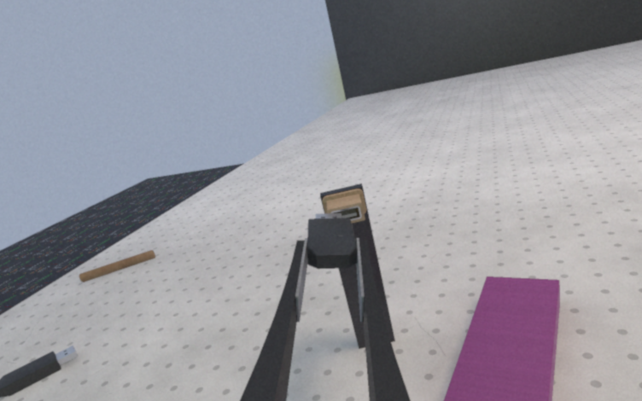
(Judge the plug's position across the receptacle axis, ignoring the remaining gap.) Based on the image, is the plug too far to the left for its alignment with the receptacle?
Yes
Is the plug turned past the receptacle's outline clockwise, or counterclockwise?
clockwise
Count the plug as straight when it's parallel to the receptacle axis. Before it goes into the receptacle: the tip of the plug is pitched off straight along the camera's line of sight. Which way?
Away from the lens
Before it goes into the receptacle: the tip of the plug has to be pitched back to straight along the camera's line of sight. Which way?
Toward the lens
